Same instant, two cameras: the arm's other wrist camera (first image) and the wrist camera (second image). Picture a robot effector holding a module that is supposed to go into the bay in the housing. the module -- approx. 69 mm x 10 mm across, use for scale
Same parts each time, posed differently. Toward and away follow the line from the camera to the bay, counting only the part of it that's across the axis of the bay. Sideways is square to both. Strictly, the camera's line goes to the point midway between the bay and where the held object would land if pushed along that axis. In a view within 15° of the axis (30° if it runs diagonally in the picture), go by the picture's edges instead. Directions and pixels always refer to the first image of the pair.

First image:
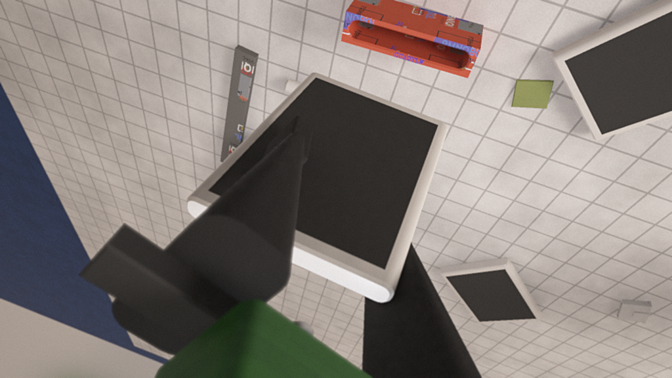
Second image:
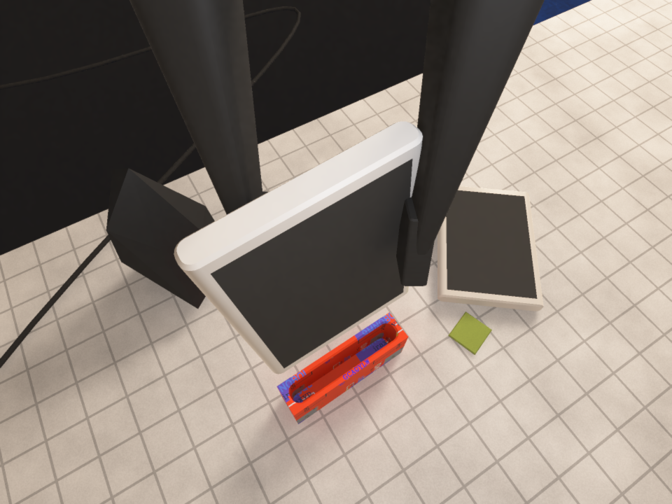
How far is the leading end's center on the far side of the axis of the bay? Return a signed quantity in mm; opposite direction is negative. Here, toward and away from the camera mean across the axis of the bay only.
0
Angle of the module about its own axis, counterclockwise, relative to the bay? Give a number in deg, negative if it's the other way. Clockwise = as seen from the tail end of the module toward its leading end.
-2
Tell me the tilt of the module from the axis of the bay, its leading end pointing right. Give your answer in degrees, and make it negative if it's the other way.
5
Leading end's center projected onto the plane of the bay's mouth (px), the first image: (401, 42)
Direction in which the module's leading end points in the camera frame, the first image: [0.36, -0.61, 0.71]
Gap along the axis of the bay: 64 mm

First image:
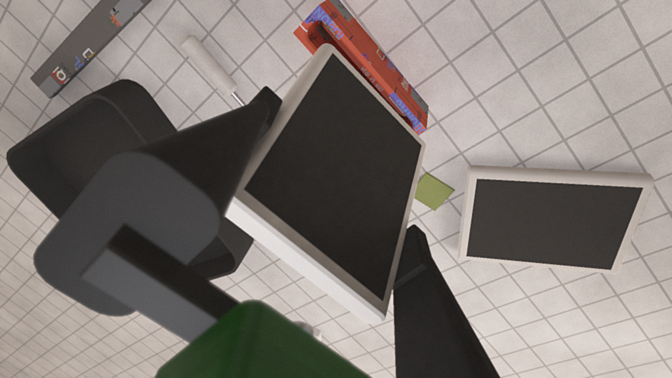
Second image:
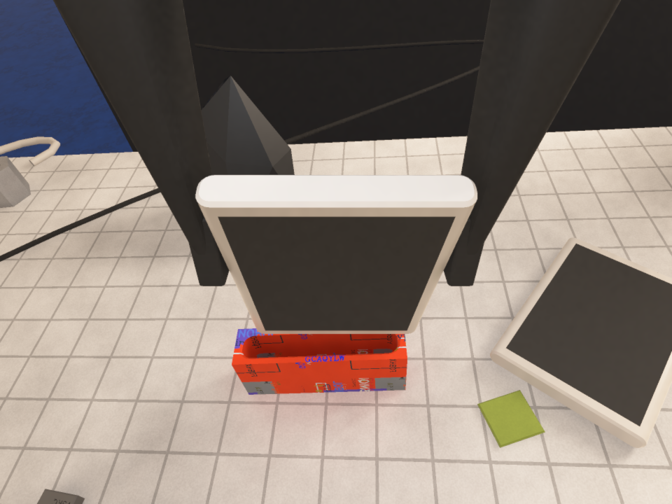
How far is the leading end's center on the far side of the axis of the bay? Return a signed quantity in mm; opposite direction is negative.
1
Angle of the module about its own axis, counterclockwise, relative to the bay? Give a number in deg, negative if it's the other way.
0
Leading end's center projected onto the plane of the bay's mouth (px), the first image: (377, 92)
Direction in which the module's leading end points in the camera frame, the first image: [0.29, -0.68, 0.67]
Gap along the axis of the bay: 12 mm

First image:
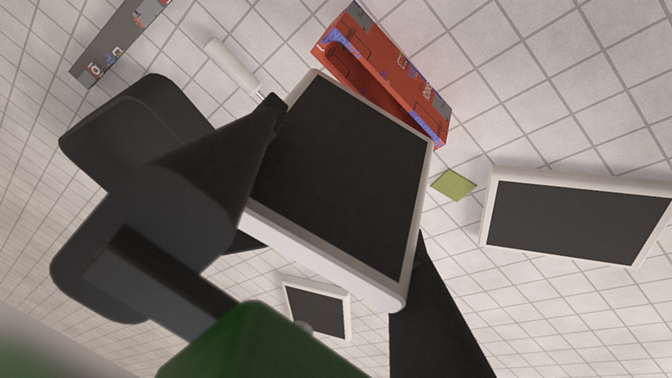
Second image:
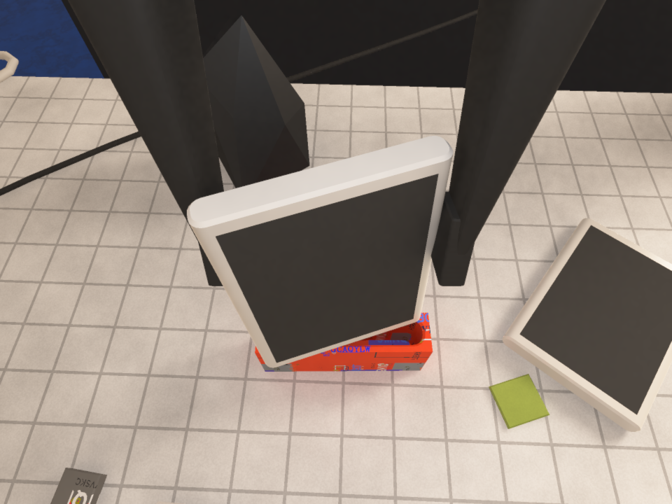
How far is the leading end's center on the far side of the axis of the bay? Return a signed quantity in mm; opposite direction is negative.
3
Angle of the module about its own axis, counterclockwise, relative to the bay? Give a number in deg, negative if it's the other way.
17
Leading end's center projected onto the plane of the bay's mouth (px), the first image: (374, 103)
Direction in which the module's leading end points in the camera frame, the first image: [0.27, -0.60, 0.75]
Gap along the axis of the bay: 7 mm
